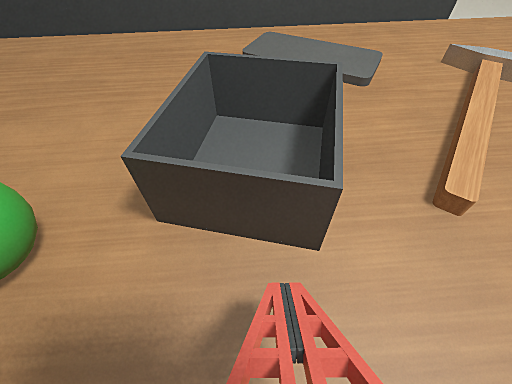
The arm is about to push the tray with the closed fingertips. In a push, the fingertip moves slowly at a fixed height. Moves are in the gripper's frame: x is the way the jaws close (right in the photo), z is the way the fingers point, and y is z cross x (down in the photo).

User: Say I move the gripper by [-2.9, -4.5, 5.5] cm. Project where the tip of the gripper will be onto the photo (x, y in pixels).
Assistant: [224, 163]

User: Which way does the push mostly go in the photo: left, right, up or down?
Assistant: up

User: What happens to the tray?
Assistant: It slides, and turns clockwise by about 10° (seen from above).
